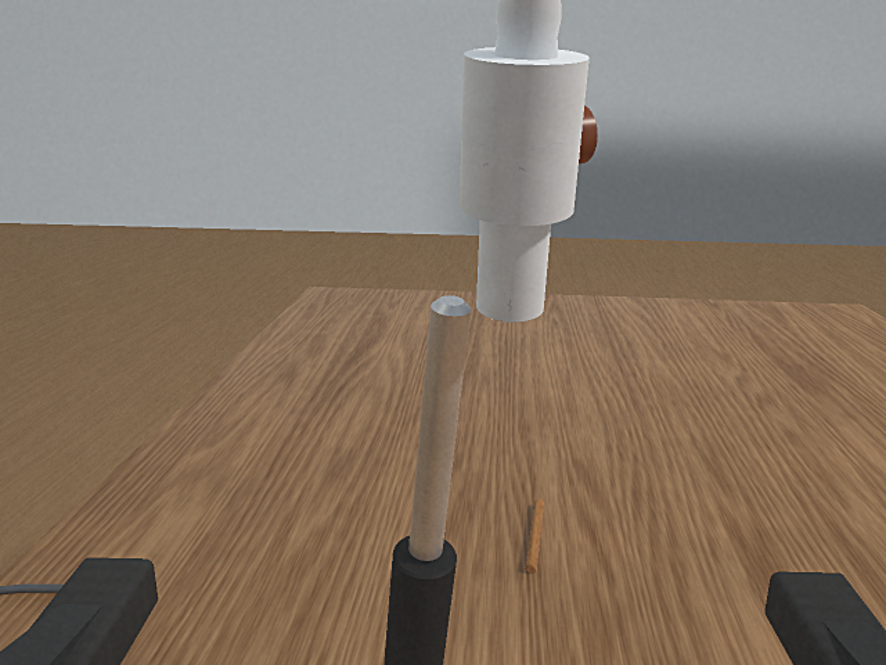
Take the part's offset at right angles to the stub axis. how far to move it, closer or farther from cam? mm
farther, 1.6 mm

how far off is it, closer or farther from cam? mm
closer, 1.6 mm

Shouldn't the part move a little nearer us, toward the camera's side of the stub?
No

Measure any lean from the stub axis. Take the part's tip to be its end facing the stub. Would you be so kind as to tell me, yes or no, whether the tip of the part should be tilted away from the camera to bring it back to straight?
No

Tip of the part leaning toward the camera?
No

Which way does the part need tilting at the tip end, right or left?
Left

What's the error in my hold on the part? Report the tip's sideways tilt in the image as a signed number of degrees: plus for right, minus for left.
4°

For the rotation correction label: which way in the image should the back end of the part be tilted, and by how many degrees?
Right, 4°

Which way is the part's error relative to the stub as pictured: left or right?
Right

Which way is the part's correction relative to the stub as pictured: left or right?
Left

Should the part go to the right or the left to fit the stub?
It should go to the left.
